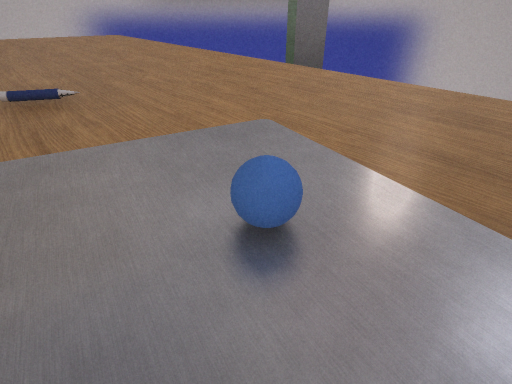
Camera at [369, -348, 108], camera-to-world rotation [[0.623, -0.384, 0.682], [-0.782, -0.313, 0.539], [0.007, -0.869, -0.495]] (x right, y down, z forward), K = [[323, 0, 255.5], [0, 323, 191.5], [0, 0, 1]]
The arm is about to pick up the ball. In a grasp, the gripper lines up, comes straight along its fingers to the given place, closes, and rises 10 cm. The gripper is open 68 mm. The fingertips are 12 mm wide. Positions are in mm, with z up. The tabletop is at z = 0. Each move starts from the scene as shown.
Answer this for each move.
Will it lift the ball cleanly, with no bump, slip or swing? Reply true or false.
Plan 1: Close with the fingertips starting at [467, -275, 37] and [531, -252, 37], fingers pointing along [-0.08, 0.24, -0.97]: false
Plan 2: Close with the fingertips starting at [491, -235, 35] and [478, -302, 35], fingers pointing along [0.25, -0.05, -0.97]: false
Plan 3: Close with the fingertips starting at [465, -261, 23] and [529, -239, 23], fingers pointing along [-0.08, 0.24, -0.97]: true
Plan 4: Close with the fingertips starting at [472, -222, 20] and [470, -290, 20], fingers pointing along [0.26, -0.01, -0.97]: false
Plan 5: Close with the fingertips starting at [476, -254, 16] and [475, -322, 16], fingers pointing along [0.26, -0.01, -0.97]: false
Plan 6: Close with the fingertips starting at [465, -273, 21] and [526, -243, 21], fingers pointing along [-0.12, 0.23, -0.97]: true
